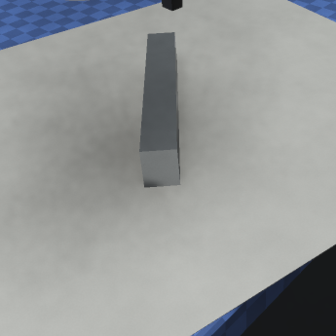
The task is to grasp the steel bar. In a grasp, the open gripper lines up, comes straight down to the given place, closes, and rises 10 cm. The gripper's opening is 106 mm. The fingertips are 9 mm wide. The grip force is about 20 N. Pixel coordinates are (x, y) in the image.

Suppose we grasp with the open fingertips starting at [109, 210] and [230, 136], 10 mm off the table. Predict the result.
It slips out as the fingers close.
